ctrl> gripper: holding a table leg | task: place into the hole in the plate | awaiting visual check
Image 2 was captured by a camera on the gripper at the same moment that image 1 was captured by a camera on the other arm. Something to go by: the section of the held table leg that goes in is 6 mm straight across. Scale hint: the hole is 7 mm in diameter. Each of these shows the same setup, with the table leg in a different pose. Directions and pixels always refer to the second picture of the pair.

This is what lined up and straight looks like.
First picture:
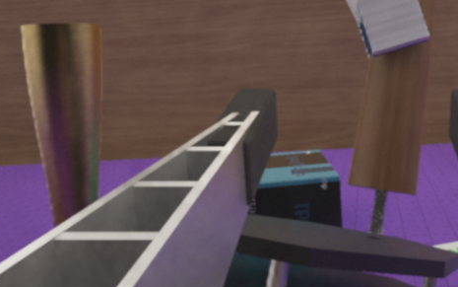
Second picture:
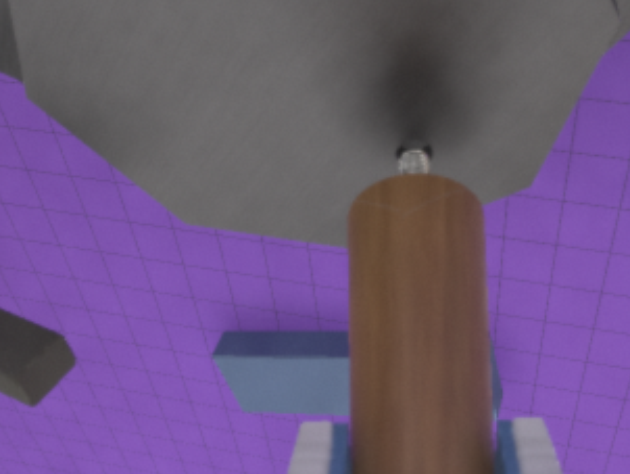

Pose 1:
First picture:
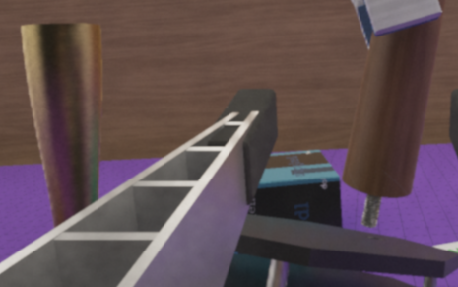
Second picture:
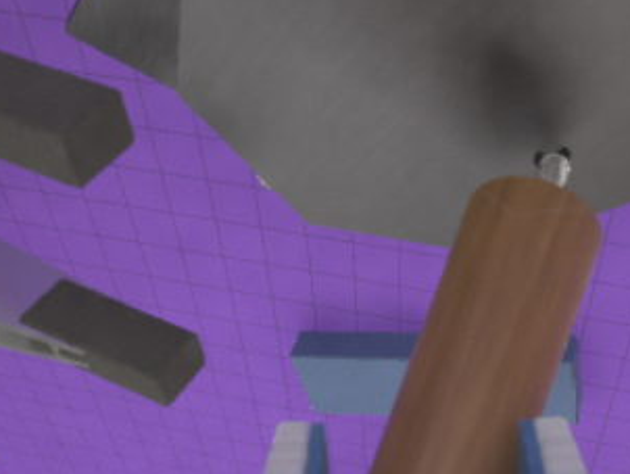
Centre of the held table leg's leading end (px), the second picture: (555, 164)
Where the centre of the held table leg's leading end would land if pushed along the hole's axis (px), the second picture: (553, 147)
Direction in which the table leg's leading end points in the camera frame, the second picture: [0.33, -0.85, 0.40]
